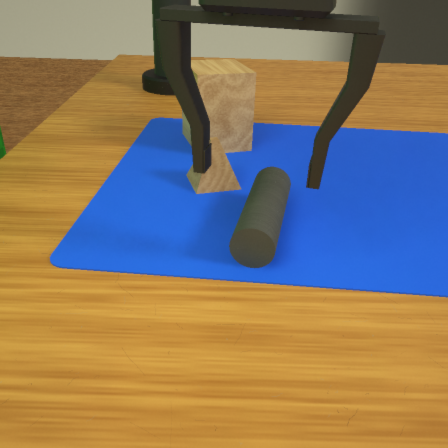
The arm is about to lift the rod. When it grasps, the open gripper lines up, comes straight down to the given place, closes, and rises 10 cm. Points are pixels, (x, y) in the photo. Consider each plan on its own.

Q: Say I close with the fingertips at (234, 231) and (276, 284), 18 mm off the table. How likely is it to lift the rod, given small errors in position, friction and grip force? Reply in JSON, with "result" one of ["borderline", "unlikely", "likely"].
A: {"result": "unlikely"}

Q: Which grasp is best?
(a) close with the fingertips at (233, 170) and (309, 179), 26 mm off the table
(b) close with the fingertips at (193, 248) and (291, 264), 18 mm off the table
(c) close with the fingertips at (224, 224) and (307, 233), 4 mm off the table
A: (c)

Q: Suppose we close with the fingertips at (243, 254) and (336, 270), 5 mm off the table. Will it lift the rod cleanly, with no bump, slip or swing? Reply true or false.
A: false

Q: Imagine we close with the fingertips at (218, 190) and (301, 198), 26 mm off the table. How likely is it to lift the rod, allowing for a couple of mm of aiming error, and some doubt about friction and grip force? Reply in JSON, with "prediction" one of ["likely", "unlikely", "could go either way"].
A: {"prediction": "unlikely"}

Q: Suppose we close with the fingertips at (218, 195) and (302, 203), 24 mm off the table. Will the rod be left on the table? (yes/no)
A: yes
